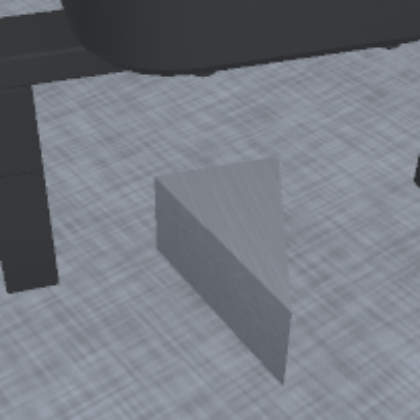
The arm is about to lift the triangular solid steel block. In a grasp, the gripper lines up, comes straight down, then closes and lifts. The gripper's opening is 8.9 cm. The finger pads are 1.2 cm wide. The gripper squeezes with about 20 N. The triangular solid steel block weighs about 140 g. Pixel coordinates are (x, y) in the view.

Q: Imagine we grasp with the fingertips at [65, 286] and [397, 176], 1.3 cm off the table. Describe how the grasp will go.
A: It's held firmly, and lifts cleanly.
